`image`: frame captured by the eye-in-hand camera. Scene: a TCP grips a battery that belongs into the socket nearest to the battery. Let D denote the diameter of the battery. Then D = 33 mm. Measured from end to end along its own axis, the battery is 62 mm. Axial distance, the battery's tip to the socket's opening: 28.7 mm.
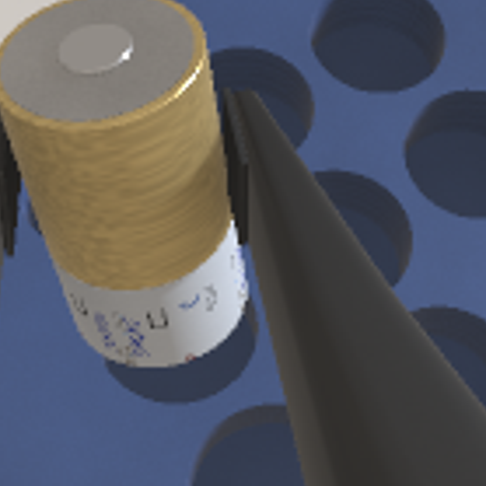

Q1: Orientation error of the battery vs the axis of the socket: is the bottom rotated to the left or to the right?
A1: right

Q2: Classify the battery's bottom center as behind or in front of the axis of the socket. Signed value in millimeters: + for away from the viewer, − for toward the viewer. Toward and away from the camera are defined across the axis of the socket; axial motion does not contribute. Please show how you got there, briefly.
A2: Bottom at (159, 297), socket at (176, 326)
Gap along the axis ≈ 28.7 mm
Pushed straight in, it lands at (168, 339)
Its miss has a component of 10.7 px toward the viewer
Scale that way ≈ 4.32 px/mm
Offset = 10.7 / 4.32 = 2.5 mm
Answer: -2.5

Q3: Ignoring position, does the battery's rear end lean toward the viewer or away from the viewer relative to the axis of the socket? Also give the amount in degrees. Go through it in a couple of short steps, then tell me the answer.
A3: If it were straight, the battery would be seen about 19° from end-on
It's seen about 38° from end-on
Its rear end leans 38 - 19 = 19° away from the viewer, so its bottom points toward the viewer
Answer: away, 19°

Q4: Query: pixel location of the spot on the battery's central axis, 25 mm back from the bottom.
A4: (136, 211)

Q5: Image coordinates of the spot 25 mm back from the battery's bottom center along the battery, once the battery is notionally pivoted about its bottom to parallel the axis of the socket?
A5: (149, 249)

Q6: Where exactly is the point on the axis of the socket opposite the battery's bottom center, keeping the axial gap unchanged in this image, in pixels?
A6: (168, 283)
